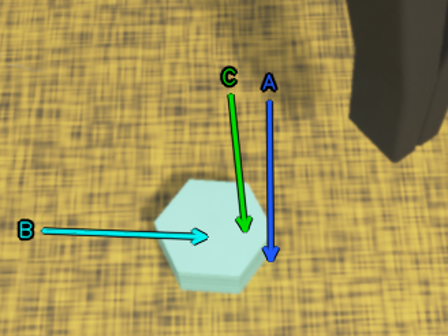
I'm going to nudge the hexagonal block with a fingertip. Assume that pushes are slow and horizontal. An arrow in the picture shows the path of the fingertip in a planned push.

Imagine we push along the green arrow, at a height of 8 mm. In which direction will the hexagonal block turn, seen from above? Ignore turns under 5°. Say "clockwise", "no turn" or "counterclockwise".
clockwise
